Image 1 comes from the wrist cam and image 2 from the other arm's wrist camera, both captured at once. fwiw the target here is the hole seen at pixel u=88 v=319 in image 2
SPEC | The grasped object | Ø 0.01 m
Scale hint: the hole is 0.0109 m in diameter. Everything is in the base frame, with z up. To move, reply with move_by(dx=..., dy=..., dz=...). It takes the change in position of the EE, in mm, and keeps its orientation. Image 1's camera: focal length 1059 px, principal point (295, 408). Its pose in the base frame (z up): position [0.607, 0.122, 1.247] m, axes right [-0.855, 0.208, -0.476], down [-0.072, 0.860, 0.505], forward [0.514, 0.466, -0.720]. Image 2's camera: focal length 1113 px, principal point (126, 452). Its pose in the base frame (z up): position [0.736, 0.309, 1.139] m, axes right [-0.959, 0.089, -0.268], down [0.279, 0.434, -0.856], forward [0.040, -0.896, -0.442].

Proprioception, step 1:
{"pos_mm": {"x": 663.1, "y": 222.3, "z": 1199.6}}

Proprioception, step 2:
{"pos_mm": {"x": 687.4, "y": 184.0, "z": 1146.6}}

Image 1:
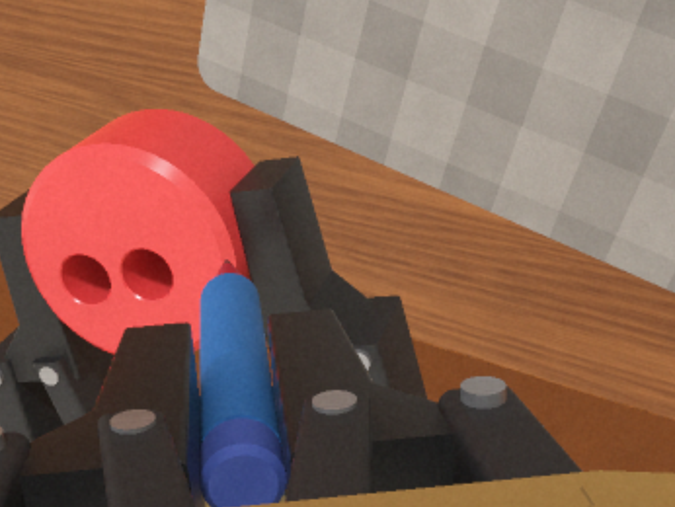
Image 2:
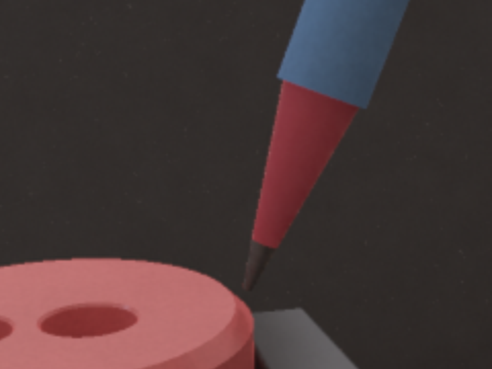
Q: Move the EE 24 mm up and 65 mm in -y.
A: move_by(dx=0.0, dy=-65.0, dz=24.0)
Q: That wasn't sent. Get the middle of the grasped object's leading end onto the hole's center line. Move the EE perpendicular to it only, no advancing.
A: move_by(dx=17.9, dy=1.8, dz=3.6)
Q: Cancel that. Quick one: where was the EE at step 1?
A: {"x": 663.1, "y": 222.3, "z": 1199.6}
